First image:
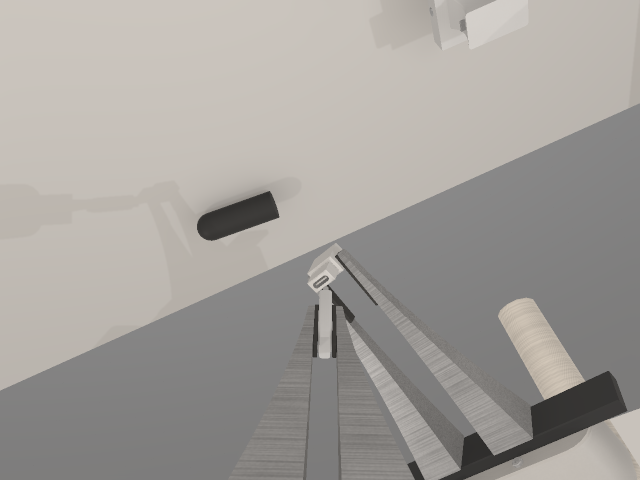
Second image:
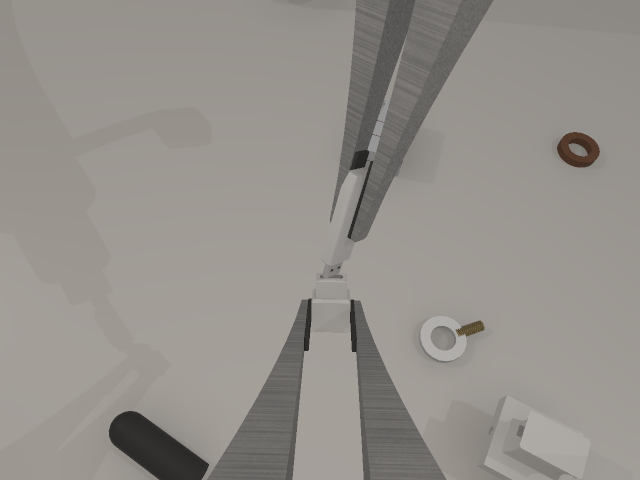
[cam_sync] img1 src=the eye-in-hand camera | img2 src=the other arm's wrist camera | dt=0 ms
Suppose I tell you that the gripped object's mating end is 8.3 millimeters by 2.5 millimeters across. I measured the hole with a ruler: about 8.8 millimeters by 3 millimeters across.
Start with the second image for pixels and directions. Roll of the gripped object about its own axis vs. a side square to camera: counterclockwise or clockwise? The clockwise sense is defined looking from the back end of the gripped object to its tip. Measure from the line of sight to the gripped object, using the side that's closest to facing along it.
Clockwise
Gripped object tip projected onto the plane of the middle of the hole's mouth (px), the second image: (330, 283)
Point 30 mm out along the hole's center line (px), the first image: (303, 320)
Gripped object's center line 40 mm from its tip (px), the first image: (324, 343)
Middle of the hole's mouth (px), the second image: (331, 276)
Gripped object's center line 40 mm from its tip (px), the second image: (359, 178)
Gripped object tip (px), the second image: (330, 274)
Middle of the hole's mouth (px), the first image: (320, 281)
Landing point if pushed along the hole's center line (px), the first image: (327, 289)

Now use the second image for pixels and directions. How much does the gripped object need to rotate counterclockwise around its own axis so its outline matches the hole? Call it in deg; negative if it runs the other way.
-45

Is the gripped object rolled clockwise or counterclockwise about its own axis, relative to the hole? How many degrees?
Counterclockwise, 45°

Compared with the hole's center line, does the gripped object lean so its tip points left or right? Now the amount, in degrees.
Left, 13°

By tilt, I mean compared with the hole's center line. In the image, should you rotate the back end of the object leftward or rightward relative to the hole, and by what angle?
Leftward, 13°

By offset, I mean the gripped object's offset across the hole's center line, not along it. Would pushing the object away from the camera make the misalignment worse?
No
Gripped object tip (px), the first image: (325, 294)

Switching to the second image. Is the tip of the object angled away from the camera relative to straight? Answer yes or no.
yes

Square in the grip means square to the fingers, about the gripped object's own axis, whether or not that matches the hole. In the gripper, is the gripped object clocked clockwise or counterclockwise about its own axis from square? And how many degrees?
0°
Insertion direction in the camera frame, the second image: [0.00, 0.87, 0.49]
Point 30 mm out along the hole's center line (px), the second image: (332, 205)

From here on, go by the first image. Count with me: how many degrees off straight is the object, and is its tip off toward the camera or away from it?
10 degrees, away from the camera.
